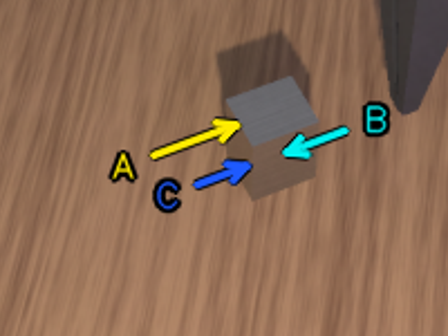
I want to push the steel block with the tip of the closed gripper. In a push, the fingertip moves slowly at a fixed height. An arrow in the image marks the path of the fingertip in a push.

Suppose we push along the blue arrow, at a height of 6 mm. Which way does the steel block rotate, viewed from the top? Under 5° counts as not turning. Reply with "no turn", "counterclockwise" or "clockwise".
no turn
